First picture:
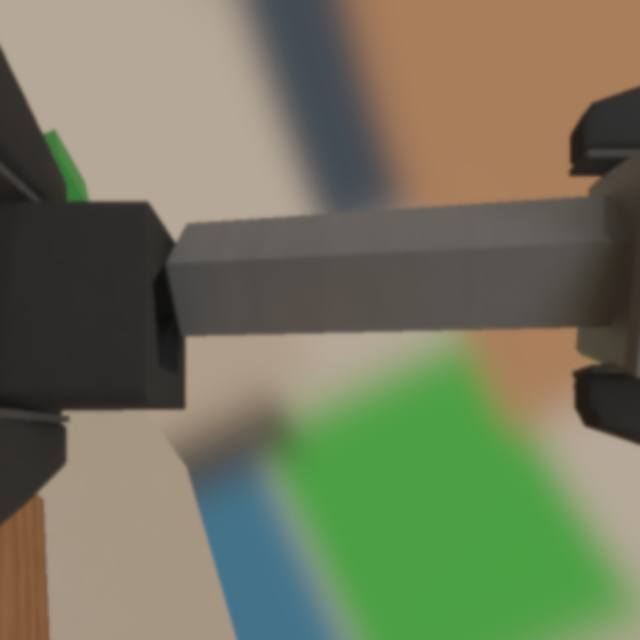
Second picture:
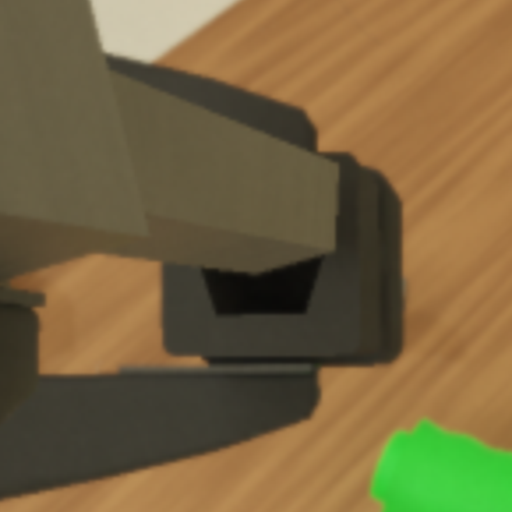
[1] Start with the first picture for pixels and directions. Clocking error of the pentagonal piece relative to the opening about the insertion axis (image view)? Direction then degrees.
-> CCW 14 deg
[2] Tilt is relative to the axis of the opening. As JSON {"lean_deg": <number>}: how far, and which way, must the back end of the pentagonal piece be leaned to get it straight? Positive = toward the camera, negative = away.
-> {"lean_deg": -12}
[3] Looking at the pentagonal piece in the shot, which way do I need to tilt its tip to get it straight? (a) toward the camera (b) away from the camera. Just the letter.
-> a
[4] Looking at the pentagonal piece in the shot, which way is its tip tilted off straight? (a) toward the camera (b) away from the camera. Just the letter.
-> b
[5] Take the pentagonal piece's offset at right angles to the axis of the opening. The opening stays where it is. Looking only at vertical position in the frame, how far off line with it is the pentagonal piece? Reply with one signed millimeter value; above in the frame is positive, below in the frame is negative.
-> +4 mm
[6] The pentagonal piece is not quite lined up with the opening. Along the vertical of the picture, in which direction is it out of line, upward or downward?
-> Upward
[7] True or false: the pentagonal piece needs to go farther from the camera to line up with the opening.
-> False
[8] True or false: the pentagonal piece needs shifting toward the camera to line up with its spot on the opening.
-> True
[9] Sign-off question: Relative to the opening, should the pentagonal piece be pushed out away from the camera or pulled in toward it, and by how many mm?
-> In toward the camera, 4 mm
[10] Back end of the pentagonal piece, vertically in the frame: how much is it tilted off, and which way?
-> 2°, up
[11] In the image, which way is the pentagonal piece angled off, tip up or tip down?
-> Tip down
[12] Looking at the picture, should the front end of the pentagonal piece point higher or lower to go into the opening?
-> higher
